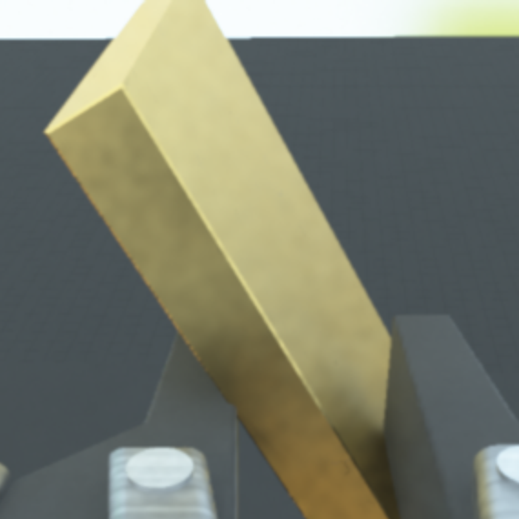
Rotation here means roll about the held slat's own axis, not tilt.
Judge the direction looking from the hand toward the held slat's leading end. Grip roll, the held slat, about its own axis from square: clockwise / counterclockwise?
Counterclockwise
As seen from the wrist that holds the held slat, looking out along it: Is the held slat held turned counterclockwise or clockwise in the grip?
Counterclockwise
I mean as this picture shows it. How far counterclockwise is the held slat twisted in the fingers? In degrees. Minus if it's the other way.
+29
